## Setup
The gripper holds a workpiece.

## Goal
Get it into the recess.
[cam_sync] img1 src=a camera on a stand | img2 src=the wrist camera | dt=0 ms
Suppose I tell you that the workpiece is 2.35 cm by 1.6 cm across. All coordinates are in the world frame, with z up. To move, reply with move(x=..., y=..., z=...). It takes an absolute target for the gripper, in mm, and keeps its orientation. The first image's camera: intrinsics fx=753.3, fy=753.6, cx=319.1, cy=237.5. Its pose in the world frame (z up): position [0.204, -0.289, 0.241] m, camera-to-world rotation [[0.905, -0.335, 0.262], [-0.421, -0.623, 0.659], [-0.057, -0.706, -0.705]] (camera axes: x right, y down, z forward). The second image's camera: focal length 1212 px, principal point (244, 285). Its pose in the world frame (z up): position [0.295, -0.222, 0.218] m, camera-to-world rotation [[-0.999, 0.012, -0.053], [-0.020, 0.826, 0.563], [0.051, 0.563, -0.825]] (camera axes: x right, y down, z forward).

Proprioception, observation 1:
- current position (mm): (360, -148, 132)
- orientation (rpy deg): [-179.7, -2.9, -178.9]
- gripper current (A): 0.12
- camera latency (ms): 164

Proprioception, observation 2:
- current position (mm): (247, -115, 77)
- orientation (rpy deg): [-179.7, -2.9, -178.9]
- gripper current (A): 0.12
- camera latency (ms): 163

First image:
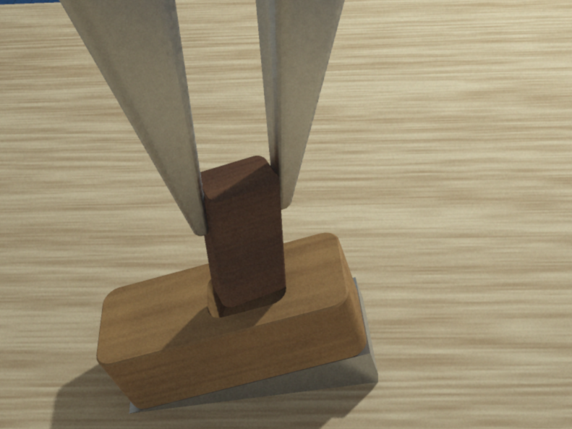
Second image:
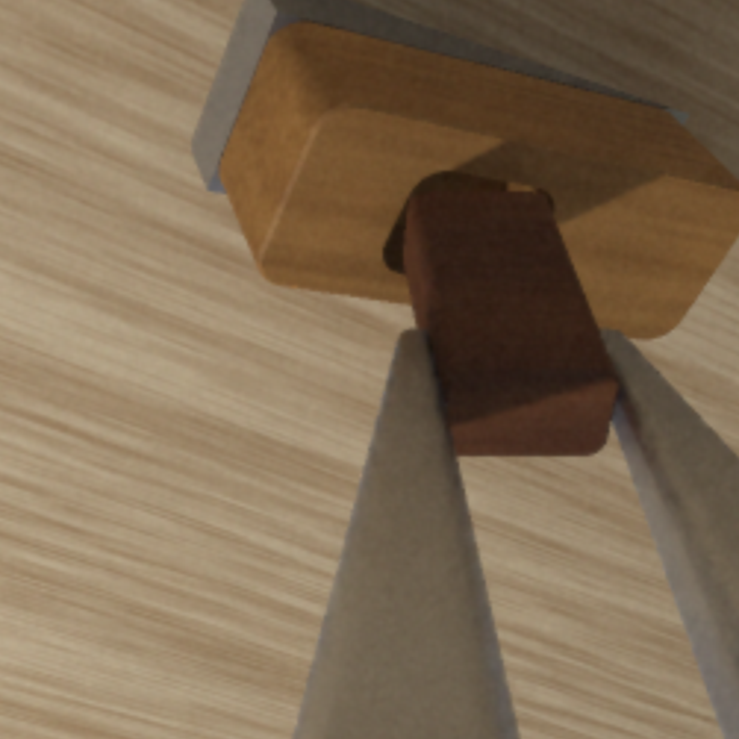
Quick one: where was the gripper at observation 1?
(360, -148, 132)
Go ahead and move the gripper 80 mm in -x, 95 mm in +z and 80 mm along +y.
move(x=167, y=-35, z=172)
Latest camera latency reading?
163 ms
